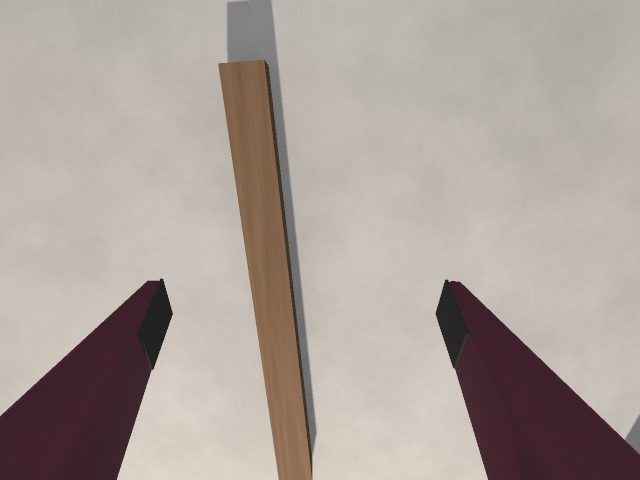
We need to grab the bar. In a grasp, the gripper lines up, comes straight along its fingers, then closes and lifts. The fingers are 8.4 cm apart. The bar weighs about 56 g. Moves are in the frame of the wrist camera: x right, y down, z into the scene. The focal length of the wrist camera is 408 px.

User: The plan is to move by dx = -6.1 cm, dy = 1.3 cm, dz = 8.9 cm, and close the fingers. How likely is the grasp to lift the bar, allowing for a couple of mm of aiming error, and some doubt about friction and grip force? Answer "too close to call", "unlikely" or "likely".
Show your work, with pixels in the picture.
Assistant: Open fingertips: [115, 297] and [276, 297]
Their height above the table: 0.8 cm
Way in: a finger hits the bar at [275, 329].
Answer: unlikely

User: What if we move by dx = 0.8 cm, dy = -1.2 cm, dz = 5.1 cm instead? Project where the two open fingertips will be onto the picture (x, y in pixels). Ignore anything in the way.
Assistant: [230, 251] and [424, 253]

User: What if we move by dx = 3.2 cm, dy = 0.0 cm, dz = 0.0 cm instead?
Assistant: [273, 296] and [543, 296]
